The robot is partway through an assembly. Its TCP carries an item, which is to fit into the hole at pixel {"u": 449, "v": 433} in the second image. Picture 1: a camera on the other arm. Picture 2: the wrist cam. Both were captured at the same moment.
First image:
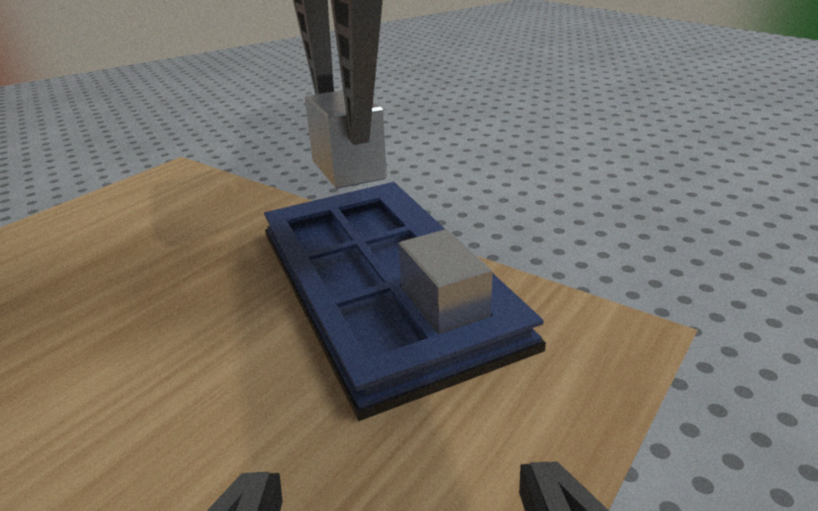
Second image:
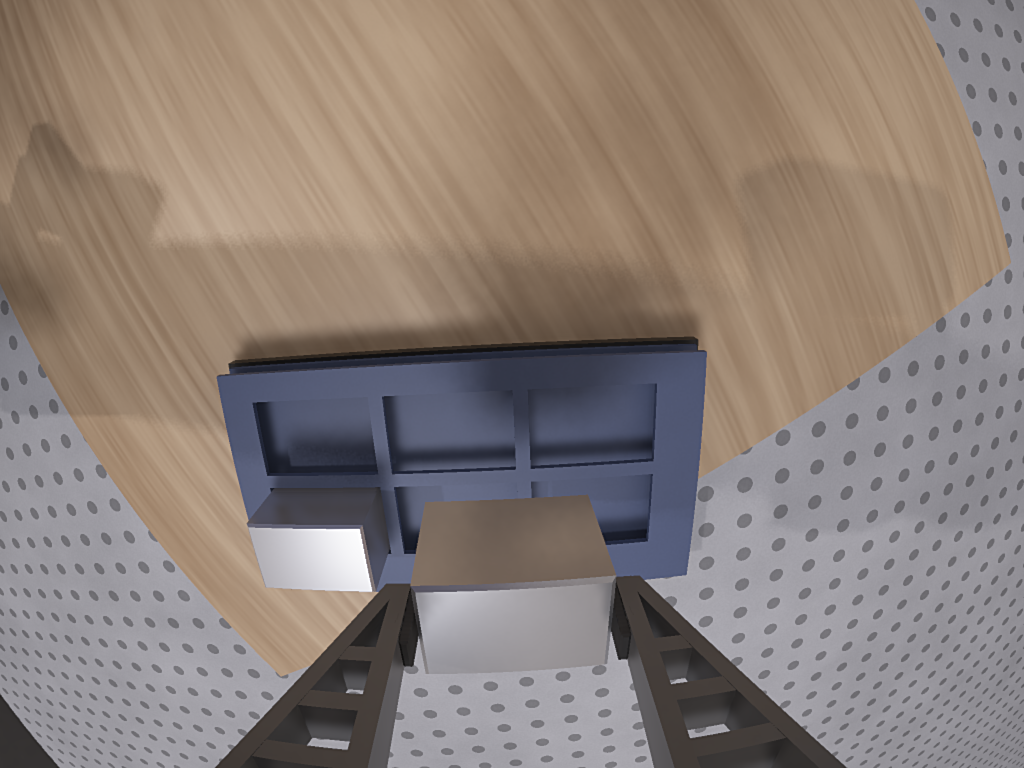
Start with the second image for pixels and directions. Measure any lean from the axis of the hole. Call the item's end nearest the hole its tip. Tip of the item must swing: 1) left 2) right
2

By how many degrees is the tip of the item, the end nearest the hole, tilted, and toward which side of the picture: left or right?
2° to the left

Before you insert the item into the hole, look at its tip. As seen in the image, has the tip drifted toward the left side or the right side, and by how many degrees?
The left side, 2 degrees

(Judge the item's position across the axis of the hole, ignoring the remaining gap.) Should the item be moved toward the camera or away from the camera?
toward the camera

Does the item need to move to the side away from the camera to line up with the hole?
No

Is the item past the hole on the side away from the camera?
Yes

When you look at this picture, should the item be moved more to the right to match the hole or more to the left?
left

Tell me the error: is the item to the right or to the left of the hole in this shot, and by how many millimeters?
To the right, 17.1 millimeters
